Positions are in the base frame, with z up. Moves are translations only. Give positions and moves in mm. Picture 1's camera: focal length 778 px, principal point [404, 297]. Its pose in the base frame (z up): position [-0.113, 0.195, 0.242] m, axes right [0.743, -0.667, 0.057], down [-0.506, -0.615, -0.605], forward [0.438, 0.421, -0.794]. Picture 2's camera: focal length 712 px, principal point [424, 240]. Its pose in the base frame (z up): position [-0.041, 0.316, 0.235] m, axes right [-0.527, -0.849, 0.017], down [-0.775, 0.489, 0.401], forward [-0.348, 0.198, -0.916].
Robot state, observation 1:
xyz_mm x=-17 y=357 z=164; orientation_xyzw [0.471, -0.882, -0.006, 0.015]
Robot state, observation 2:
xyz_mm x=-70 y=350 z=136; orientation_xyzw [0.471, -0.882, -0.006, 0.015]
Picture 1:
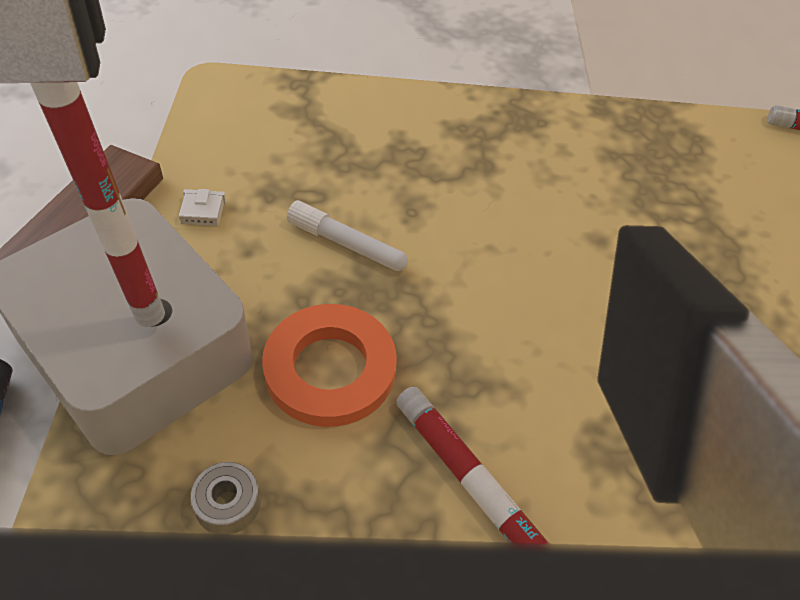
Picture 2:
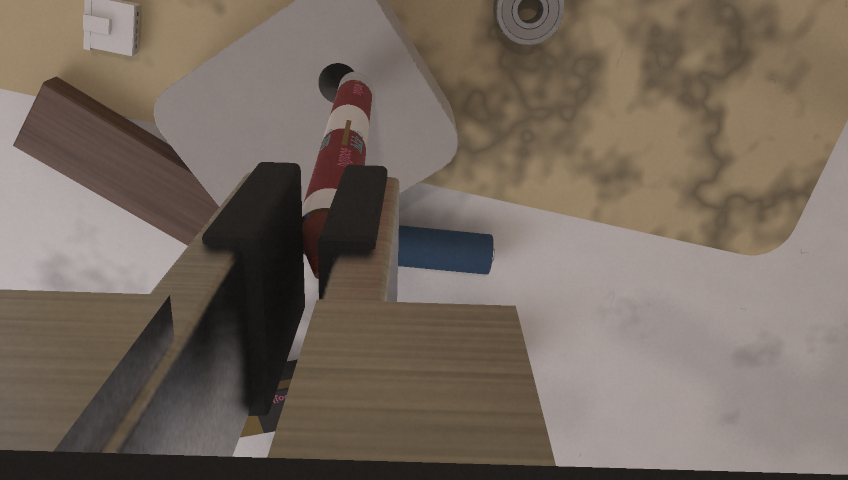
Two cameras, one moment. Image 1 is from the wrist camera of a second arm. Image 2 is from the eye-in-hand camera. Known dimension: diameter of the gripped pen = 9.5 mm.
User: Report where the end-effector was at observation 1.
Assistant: x=-17 y=357 z=164
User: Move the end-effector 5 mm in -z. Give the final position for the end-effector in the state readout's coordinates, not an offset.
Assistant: x=-70 y=350 z=131
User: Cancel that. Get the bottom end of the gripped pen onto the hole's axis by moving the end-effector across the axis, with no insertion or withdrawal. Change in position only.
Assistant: x=3 y=4 z=0
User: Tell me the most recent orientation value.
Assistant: [0.471, -0.882, -0.006, 0.015]
